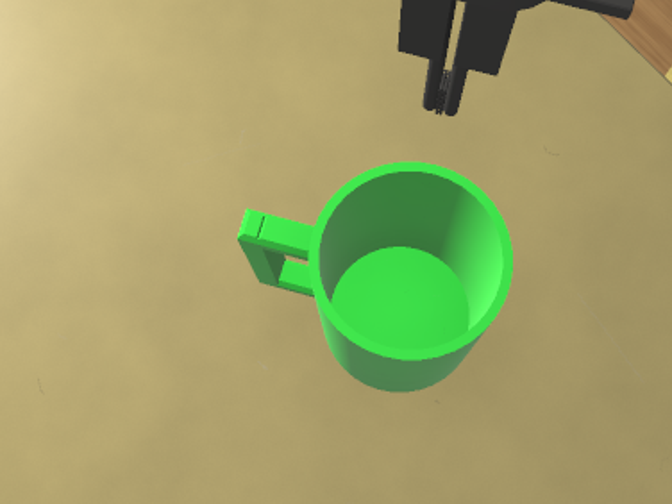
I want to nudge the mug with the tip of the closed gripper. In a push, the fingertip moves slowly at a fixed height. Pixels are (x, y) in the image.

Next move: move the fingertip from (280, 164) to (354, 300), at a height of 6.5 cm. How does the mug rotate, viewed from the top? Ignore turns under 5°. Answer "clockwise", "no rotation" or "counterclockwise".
counterclockwise
